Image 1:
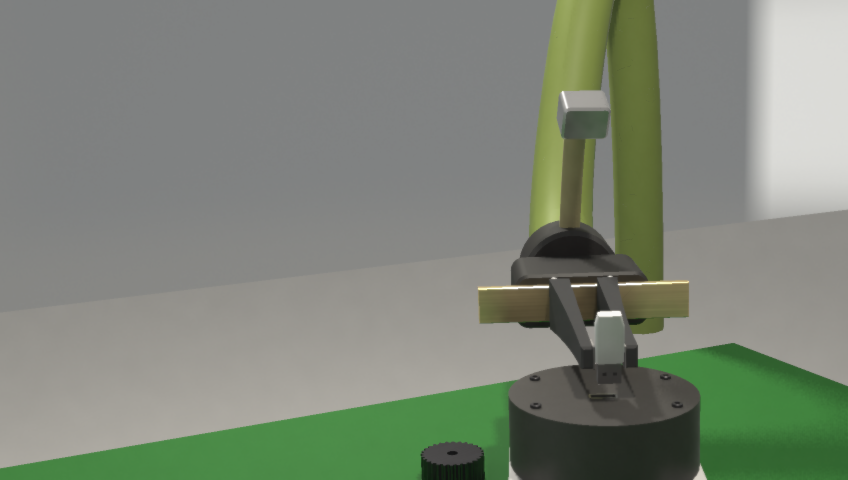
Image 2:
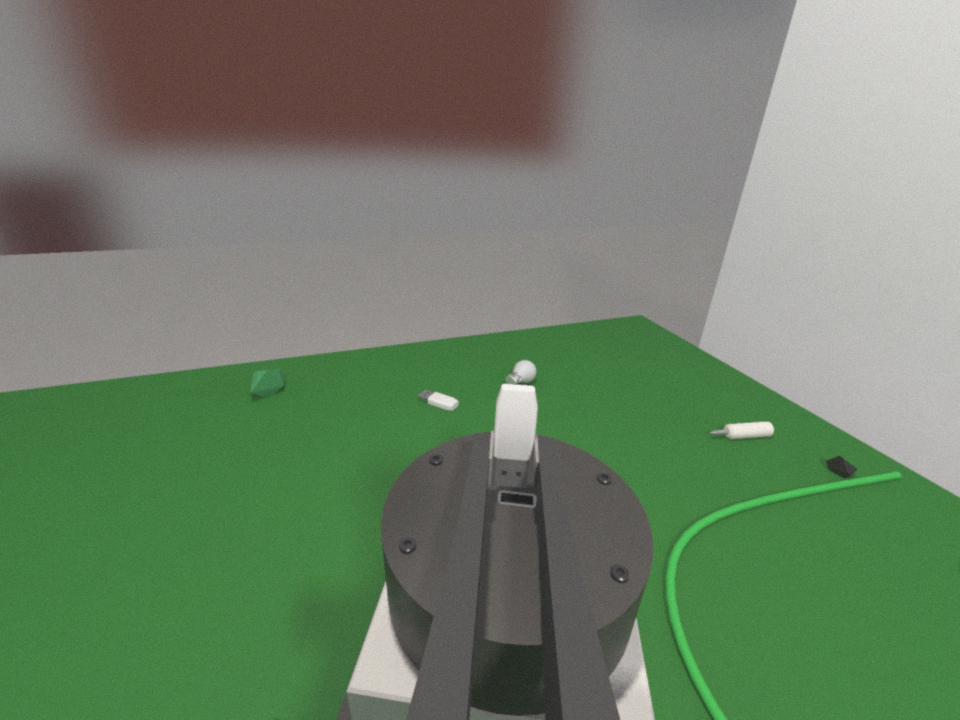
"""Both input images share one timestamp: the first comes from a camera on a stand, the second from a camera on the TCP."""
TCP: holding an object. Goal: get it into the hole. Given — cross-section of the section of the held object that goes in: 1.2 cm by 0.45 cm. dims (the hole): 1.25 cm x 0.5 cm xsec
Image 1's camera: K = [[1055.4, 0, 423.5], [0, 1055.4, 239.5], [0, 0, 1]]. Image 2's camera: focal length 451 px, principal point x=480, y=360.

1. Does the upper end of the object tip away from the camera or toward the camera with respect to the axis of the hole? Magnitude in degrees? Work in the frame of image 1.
toward, 10.6°
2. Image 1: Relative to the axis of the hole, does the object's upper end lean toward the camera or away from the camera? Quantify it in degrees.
toward, 10.6°
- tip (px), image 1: x=609, y=381
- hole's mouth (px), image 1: x=603, y=396
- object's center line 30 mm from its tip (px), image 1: x=609, y=328
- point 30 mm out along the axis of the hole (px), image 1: x=602, y=338
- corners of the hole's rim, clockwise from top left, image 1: x=590, y=394, x=615, y=394, x=615, y=397, x=590, y=397
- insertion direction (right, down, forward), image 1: [0.04, 0.98, 0.18]
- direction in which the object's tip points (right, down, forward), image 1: [0.06, 0.93, 0.36]
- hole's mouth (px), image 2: x=517, y=498
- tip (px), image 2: x=510, y=483
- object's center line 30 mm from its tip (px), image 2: x=516, y=409
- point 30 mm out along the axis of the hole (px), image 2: x=522, y=434
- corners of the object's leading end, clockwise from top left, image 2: x=494, y=479, x=526, y=481, x=526, y=488, x=493, y=485
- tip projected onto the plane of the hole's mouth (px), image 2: x=508, y=498
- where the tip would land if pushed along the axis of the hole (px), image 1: x=609, y=395
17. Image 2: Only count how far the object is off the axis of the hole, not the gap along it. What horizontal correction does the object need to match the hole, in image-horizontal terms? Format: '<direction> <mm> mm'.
right 3.1 mm
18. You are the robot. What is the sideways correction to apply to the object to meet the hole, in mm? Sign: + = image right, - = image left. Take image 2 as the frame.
+3.1 mm
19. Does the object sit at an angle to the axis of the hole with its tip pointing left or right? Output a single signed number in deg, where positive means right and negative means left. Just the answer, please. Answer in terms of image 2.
-0.1
